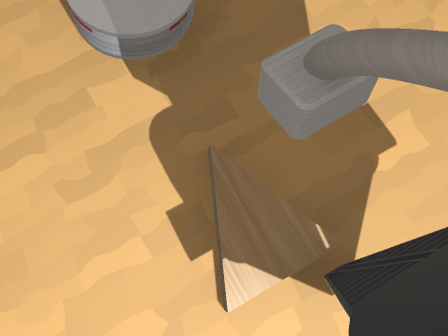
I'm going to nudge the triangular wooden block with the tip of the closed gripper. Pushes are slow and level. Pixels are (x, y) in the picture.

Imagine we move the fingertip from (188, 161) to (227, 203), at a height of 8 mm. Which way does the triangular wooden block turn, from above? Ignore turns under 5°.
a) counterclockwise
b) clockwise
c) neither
b
